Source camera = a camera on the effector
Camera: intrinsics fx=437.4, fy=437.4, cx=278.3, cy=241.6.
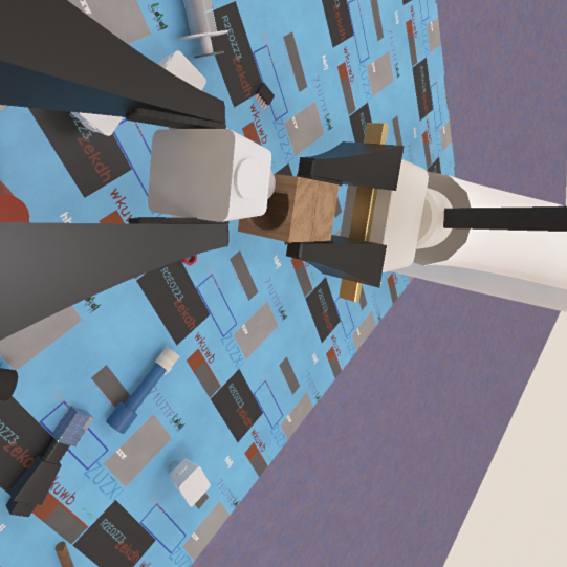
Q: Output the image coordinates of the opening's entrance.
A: (266, 205)
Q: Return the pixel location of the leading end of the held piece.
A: (260, 184)
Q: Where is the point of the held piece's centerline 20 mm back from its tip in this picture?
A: (224, 178)
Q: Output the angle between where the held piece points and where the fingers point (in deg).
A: 15°
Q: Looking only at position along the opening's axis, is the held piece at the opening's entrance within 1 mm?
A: No
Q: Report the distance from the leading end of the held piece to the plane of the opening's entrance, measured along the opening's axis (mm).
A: 2.8 mm
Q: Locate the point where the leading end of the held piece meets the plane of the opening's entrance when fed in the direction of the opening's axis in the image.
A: (265, 184)
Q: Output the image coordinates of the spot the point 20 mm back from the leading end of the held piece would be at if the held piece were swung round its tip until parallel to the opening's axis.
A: (224, 178)
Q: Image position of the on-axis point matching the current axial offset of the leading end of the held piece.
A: (261, 205)
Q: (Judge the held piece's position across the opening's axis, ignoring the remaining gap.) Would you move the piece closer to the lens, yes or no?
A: Yes
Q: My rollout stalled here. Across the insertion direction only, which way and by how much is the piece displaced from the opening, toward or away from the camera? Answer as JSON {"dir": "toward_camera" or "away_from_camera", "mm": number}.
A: {"dir": "away_from_camera", "mm": 1.4}
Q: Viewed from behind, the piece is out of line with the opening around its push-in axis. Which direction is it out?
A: Counterclockwise
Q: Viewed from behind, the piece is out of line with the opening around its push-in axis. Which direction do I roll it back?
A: Clockwise
